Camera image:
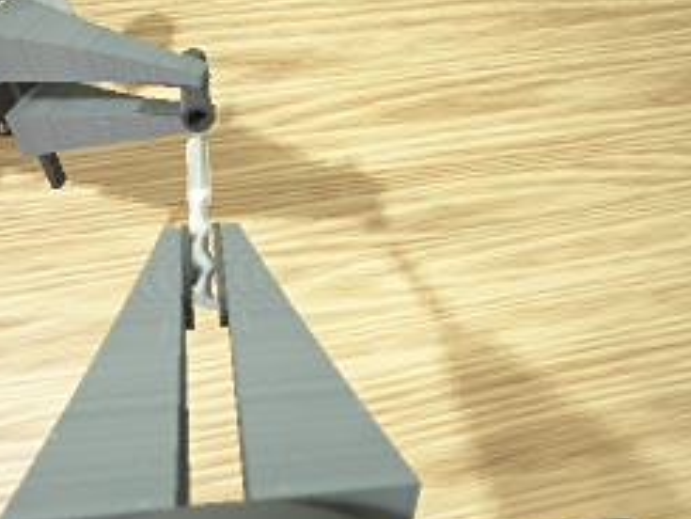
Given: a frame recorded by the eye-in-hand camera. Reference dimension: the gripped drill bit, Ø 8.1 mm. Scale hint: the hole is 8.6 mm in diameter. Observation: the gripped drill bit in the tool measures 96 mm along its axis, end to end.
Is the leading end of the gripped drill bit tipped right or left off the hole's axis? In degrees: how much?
0 degrees
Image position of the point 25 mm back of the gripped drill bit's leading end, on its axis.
(198, 175)
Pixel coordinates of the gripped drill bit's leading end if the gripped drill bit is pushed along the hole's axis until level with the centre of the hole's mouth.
(194, 113)
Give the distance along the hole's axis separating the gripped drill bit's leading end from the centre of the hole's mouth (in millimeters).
23
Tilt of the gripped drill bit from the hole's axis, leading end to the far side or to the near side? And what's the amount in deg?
11 degrees to the far side
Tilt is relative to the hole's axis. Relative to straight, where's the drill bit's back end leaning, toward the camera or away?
It's leaning toward the camera.
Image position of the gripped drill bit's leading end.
(197, 145)
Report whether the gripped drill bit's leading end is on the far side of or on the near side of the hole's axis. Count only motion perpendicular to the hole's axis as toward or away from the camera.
near side
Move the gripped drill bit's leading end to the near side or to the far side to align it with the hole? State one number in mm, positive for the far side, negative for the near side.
3
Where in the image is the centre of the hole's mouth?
(197, 118)
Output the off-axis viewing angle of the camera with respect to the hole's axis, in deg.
33
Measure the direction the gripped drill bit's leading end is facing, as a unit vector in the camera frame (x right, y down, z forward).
[-0.10, -0.55, 0.83]
